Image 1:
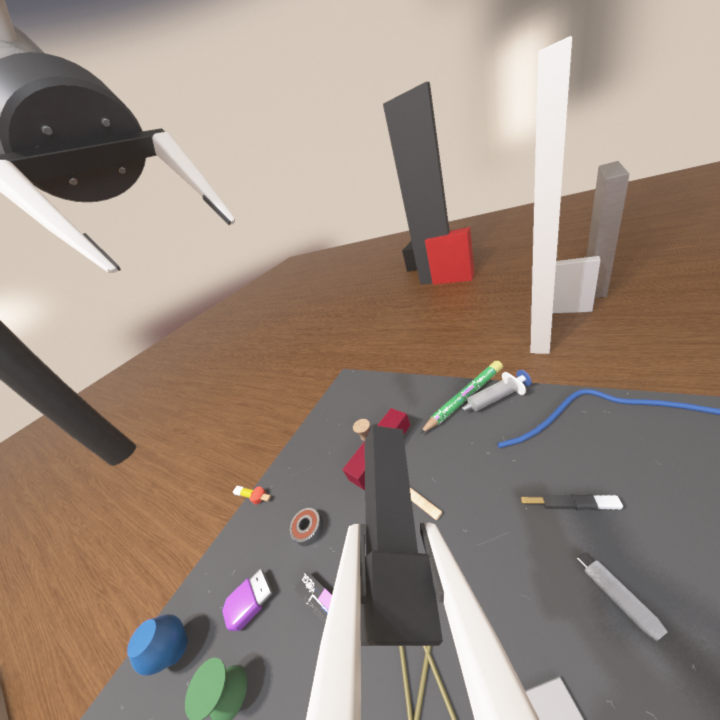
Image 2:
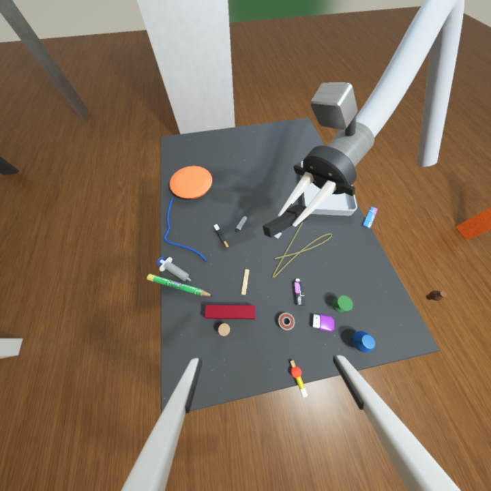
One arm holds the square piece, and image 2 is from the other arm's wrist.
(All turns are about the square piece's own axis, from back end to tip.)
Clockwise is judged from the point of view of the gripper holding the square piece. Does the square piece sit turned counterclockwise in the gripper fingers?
No
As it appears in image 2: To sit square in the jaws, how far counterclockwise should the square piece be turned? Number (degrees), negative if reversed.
-16
